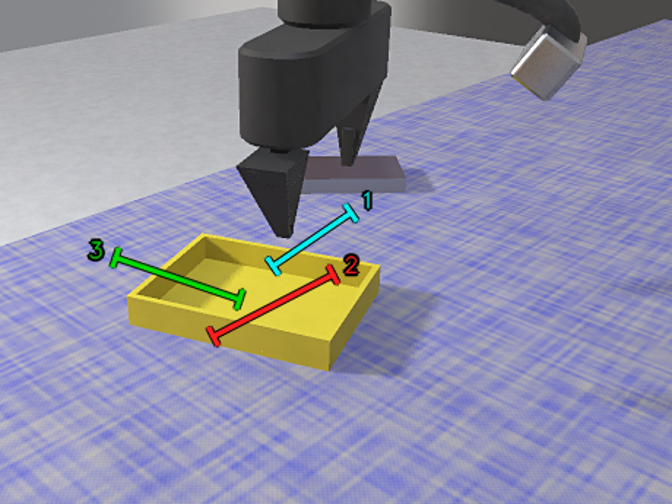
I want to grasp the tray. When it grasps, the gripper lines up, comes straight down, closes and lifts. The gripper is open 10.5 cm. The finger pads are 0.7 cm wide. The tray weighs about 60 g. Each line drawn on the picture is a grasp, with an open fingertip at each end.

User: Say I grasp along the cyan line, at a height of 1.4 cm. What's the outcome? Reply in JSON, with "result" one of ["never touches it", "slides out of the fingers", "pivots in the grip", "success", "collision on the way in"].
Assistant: {"result": "success"}
